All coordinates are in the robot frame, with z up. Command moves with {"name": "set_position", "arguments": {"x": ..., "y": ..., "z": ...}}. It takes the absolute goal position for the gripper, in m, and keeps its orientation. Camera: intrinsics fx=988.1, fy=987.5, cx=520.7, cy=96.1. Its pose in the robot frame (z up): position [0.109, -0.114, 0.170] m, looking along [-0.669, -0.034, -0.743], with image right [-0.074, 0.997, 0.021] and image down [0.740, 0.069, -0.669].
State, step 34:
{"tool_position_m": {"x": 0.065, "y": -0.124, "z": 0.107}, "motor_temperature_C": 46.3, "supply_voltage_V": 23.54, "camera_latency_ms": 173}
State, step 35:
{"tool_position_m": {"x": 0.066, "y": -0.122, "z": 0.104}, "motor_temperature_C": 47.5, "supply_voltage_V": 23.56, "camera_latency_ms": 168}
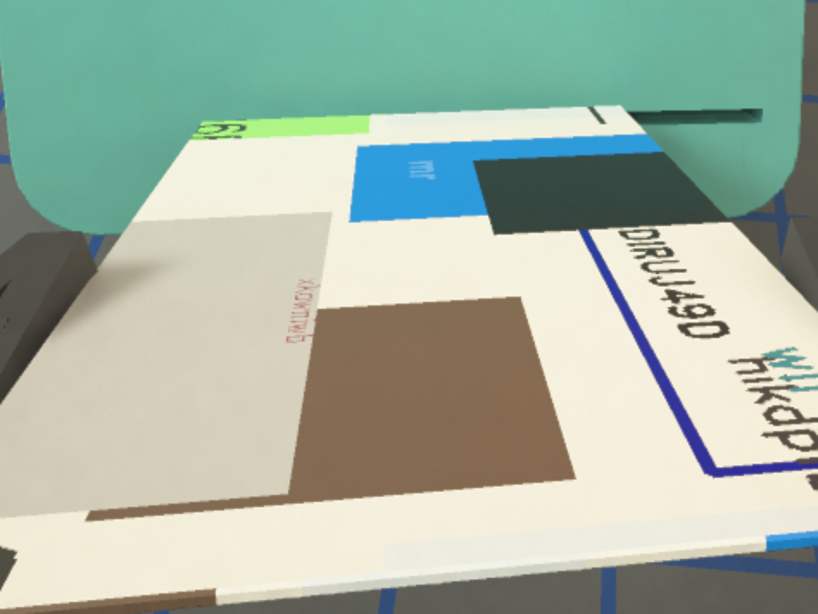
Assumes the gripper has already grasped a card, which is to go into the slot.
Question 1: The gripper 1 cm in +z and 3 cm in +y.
{"name": "set_position", "arguments": {"x": 0.066, "y": -0.092, "z": 0.114}}
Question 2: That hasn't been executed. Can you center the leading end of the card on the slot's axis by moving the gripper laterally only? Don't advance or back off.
{"name": "set_position", "arguments": {"x": 0.065, "y": -0.102, "z": 0.102}}
